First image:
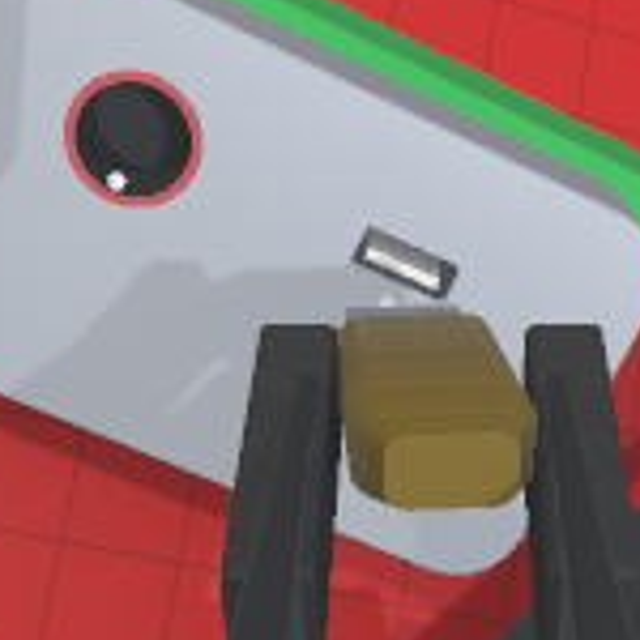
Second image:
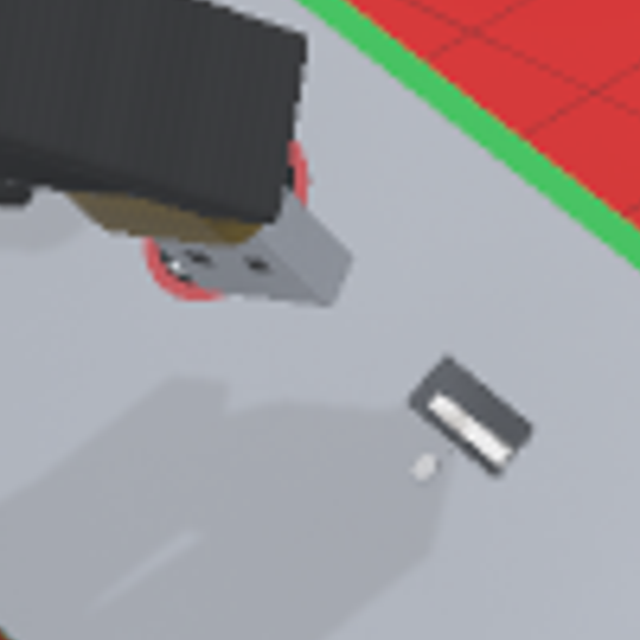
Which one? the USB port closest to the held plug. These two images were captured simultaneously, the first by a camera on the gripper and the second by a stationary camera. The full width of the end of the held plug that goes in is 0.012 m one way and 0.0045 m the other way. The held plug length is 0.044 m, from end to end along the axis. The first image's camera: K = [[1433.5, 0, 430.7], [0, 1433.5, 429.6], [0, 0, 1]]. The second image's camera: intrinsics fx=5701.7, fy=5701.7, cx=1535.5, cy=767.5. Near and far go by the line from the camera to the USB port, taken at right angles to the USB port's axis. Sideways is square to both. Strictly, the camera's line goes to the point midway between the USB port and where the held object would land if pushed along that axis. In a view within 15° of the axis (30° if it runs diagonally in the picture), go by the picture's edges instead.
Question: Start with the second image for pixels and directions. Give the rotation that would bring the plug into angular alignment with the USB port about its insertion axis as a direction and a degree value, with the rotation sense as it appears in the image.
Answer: clockwise 26 deg
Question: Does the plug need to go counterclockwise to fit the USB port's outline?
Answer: No
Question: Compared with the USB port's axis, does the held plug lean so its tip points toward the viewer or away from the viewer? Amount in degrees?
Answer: away, 2°
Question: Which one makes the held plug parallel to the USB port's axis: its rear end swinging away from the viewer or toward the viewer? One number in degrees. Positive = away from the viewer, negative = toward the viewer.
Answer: 2
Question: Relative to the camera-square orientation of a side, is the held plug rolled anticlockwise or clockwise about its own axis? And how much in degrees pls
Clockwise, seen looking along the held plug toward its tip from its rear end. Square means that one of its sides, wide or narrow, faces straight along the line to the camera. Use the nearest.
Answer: anticlockwise, 29°
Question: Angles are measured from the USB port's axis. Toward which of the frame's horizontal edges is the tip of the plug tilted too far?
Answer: Toward the bottom edge
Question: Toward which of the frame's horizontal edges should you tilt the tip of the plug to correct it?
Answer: Toward the top edge
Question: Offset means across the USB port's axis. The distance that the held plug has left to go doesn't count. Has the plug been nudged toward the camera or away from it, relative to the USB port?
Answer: Away from it
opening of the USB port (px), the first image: [406, 264]
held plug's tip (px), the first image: [402, 326]
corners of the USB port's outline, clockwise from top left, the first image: [368, 224], [461, 267], [443, 302], [350, 260]
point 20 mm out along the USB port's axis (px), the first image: [409, 318]
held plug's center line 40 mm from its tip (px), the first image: [447, 456]
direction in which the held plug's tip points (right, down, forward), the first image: [-0.11, -0.33, 0.94]
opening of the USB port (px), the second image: [470, 415]
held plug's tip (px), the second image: [280, 274]
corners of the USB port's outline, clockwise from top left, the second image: [445, 352], [536, 428], [495, 479], [405, 402]
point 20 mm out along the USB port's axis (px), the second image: [317, 302]
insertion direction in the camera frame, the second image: [0.41, 0.37, 0.83]
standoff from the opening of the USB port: 23.7 mm
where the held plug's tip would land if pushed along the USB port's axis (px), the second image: [463, 409]
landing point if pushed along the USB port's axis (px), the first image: [399, 261]
